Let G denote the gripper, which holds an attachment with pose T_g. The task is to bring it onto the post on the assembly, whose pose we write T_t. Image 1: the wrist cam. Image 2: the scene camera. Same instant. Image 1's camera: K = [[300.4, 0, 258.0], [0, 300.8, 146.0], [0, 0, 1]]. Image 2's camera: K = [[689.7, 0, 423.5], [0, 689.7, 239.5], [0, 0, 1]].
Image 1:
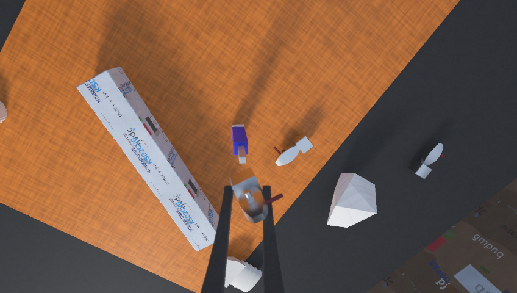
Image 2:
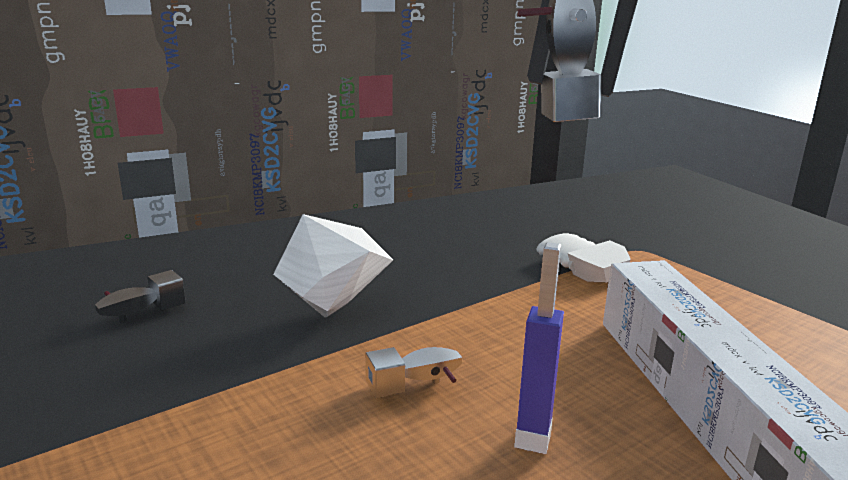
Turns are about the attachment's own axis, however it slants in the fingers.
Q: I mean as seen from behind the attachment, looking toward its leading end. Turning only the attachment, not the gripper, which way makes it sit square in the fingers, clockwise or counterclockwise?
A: clockwise
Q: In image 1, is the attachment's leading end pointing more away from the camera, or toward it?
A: away
